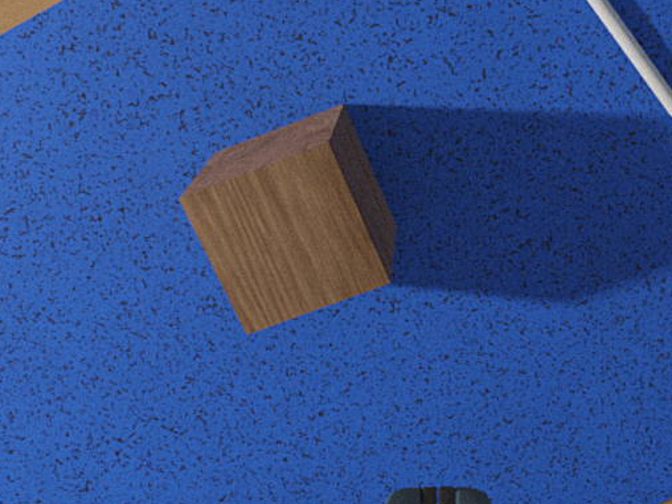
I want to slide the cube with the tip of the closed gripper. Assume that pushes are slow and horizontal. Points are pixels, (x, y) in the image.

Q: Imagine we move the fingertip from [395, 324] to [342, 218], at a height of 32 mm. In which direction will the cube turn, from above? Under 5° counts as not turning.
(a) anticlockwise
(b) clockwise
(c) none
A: a

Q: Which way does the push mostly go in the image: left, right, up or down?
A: up
